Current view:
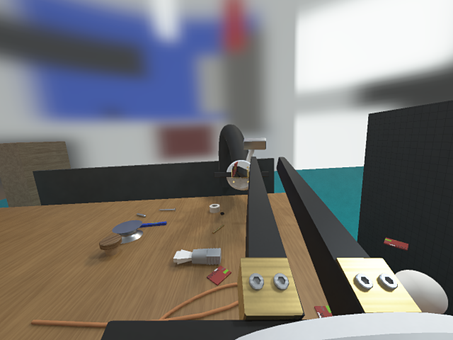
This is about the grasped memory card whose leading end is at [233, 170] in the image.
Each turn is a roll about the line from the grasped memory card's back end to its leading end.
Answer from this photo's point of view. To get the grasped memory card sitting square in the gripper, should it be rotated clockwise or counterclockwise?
Counterclockwise
